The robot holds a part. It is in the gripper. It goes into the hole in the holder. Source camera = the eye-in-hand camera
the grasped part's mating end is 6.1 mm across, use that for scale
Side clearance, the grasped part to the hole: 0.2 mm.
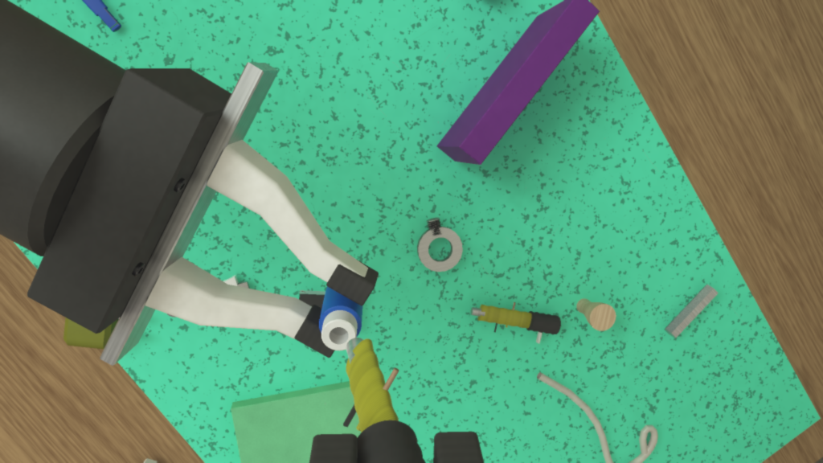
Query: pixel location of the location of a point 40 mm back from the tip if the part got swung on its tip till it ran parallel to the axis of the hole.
[349, 433]
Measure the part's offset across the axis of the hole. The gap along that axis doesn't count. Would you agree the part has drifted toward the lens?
Yes
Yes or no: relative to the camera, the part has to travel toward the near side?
No
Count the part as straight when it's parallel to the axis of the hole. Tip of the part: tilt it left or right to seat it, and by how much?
Right by 10.4°
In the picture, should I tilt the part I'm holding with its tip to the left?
No
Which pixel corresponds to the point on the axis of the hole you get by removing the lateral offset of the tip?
[333, 374]
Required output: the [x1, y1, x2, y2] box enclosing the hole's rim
[329, 327, 348, 344]
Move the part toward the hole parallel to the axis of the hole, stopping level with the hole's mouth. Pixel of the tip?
[358, 310]
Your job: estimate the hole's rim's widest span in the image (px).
19 px
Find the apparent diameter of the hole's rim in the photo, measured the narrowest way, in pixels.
17 px
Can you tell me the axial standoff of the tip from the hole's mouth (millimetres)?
23.5 mm
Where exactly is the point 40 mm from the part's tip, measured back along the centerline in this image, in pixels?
[380, 432]
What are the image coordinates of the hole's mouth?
[338, 335]
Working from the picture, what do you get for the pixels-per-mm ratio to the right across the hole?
3.0
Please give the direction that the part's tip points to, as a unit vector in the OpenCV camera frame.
[-0.23, -0.32, 0.92]
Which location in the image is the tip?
[356, 346]
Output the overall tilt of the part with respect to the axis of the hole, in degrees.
10.5 deg
